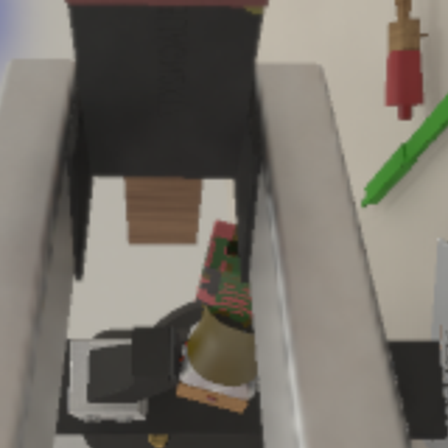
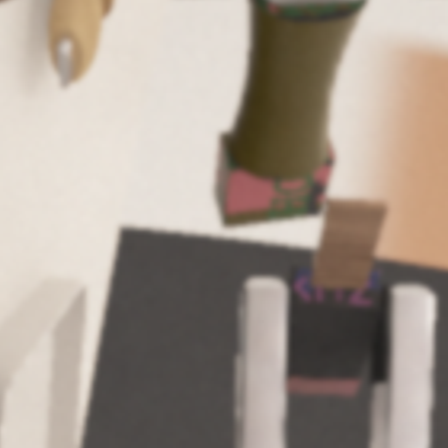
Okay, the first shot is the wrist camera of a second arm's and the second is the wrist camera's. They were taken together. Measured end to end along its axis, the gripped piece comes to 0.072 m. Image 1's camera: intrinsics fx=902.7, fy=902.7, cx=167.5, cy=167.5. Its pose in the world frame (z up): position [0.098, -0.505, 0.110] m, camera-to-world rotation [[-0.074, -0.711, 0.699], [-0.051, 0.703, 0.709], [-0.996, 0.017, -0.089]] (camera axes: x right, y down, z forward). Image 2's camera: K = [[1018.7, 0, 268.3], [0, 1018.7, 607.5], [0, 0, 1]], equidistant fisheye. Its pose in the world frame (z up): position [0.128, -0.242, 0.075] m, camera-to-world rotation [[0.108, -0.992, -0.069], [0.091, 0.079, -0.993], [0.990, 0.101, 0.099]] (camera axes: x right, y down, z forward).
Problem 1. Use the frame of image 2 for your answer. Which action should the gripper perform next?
Tilt the gripped piece's back end 2° left, pivoting on its leading end. Roll it 14° clockwise, as seen from its back end. Move the gripped piece 14.5 mm right and 4.1 mm to the far side. Then slide it straight on.
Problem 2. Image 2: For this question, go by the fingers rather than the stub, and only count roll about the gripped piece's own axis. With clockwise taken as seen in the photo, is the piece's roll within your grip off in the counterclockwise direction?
Yes
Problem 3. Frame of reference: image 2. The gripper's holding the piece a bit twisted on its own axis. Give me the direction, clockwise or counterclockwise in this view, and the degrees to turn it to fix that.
Clockwise, 13°
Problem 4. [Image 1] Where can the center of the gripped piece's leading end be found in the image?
(262,255)
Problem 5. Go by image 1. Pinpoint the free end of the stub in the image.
(162,240)
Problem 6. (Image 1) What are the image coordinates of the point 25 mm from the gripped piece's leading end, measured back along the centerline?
(241,310)
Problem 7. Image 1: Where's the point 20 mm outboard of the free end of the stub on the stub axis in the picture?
(161,288)
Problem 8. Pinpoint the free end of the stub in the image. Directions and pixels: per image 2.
(358,201)
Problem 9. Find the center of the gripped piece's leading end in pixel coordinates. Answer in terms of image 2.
(266,204)
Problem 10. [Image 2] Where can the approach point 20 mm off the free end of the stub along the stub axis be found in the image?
(376,126)
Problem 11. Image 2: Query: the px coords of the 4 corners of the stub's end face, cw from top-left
(329,197), (386,201), (386,205), (329,201)
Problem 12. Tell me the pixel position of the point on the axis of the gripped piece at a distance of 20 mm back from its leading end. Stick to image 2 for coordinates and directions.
(281,128)
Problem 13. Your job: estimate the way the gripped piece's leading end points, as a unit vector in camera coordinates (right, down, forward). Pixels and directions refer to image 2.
[-0.10, 0.21, 0.97]
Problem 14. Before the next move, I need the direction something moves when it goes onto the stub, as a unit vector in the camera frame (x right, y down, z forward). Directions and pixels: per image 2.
[-0.06, 0.21, 0.98]
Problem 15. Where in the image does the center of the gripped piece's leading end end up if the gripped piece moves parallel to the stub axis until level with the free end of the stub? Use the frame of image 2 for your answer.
(266,205)
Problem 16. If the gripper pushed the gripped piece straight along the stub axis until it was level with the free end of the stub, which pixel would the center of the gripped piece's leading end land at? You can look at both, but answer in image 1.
(263,254)
